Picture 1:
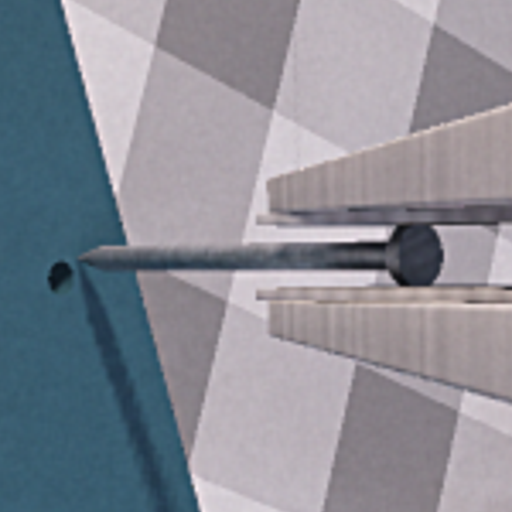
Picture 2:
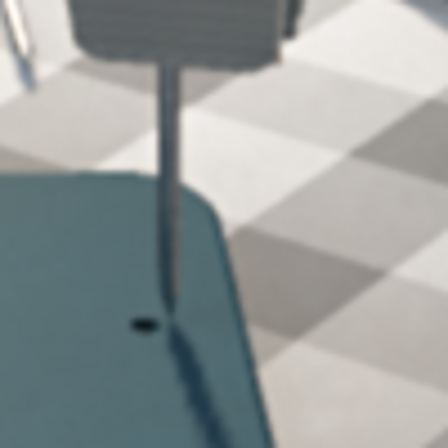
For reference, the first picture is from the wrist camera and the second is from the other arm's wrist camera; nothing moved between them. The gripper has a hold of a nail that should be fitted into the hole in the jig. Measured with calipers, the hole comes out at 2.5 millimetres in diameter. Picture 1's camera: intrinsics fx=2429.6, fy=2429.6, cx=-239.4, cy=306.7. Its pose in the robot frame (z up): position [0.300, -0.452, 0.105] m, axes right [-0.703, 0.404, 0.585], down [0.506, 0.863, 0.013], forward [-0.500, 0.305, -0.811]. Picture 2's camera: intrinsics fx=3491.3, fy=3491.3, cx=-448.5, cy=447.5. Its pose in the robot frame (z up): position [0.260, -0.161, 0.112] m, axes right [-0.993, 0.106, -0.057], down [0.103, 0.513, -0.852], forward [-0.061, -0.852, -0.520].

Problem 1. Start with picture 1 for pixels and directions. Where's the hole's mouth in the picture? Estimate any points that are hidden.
(61, 278)

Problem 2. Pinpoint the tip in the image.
(78, 258)

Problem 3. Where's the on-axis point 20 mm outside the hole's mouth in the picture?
(271, 279)

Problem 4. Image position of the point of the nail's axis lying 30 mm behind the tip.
(400, 255)

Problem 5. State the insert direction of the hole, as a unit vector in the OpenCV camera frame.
[-0.59, -0.01, 0.81]

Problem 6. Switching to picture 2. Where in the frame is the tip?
(170, 317)

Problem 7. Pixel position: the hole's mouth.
(145, 325)

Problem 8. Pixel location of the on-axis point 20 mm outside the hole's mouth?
(153, 92)

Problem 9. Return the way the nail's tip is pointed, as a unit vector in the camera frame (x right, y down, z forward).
[0.09, 0.86, 0.50]

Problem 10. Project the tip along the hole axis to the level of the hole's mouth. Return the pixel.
(170, 319)

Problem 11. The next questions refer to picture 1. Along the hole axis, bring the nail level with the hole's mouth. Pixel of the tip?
(77, 258)

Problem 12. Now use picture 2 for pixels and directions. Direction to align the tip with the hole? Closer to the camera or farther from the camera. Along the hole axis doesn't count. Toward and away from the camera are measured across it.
Closer

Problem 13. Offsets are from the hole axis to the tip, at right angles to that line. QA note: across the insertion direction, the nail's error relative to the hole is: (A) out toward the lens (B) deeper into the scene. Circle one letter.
B

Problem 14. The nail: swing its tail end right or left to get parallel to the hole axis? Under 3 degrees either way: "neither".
neither

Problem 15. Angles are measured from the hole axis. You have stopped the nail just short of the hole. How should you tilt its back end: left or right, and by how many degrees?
Right, 2.1°
